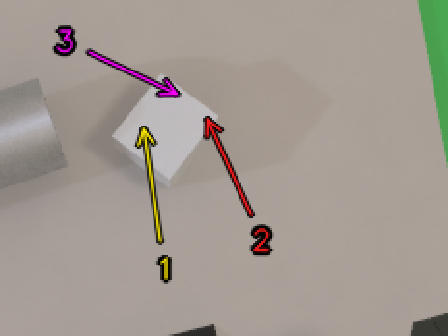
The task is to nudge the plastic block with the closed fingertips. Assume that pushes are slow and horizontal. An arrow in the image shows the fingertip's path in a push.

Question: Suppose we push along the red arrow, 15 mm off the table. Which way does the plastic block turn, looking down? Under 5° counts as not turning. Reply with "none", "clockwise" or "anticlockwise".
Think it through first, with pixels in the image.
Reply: The push goes from (251, 215) to (207, 119).
In the image, it goes mostly up.
The center of mass is at (166, 131).
The push's line passes right of the center of mass.
Pushing up, right of the center of mass, turns it counterclockwise.
Answer: anticlockwise
